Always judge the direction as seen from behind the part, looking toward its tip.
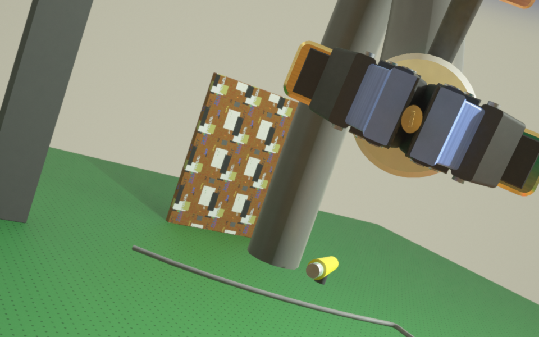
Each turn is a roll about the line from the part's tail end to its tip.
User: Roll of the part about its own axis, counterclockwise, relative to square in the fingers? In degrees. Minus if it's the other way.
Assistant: -11
